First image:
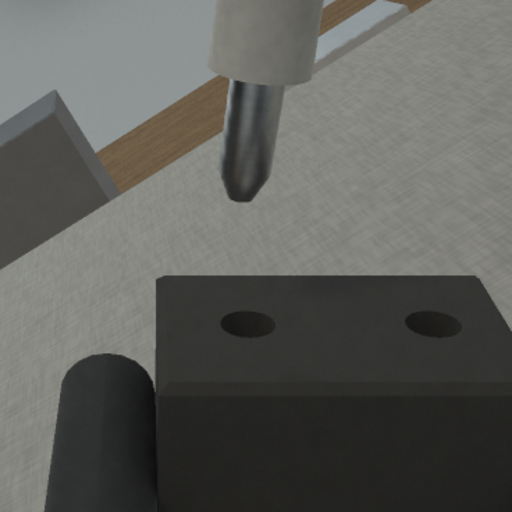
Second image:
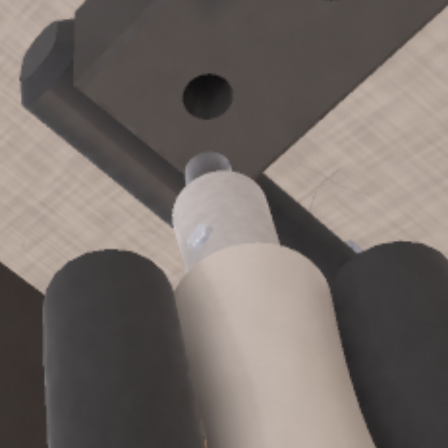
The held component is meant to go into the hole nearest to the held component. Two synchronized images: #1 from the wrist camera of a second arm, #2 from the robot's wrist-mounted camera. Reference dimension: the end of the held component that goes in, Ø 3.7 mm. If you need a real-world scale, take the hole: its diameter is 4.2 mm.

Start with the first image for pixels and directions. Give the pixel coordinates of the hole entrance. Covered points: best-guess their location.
(247, 324)
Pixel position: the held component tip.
(240, 197)
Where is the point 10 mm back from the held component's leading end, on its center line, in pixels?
(262, 50)
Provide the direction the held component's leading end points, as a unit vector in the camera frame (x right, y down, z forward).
[-0.09, 0.83, 0.56]
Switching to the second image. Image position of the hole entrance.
(207, 96)
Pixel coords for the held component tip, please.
(204, 162)
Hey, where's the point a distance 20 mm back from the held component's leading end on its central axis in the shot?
(242, 291)
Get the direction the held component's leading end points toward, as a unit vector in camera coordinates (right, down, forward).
[0.00, -0.53, 0.85]
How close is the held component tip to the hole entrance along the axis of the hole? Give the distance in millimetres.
10 mm
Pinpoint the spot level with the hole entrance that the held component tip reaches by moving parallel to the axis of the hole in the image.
(197, 104)
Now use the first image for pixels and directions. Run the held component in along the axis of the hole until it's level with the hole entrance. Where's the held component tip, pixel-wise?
(233, 323)
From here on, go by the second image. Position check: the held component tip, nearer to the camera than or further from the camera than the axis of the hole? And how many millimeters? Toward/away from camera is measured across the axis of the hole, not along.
1 mm further
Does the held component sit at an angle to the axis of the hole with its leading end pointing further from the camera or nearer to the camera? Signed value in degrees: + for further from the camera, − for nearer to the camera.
3.3
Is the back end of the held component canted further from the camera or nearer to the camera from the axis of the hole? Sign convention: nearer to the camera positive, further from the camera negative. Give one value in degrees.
3.3
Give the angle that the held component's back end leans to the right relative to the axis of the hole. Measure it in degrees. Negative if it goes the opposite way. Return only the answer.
3.8
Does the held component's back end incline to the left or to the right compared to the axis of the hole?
right
